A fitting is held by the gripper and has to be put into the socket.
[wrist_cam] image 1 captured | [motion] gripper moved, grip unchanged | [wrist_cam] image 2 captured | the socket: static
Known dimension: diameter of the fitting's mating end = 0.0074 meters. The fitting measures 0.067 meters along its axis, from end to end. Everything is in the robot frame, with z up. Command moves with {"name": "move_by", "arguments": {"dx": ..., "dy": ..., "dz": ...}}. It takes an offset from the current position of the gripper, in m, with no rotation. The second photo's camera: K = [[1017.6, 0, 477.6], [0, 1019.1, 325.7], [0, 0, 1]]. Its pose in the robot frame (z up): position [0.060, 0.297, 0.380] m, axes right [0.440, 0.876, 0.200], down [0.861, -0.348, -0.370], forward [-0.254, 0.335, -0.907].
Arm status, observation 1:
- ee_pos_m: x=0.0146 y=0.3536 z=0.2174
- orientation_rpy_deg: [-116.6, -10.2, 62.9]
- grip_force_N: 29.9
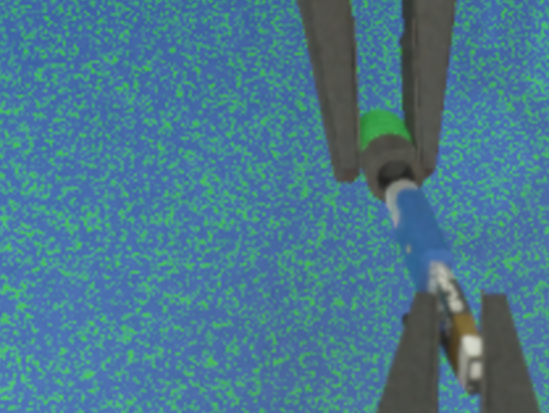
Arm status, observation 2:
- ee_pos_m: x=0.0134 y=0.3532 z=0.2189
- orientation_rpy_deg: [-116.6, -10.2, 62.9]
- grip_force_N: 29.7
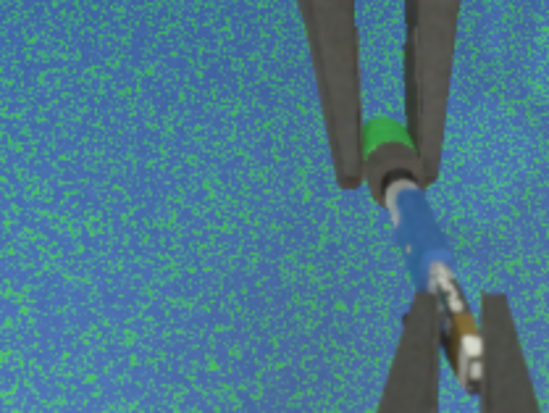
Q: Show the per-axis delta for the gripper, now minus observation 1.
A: x=-0.0012 y=-0.0004 z=0.0015
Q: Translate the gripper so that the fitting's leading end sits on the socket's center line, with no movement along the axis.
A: {"name": "move_by", "arguments": {"dx": 0.0000, "dy": 0.0001, "dz": 0.0000}}
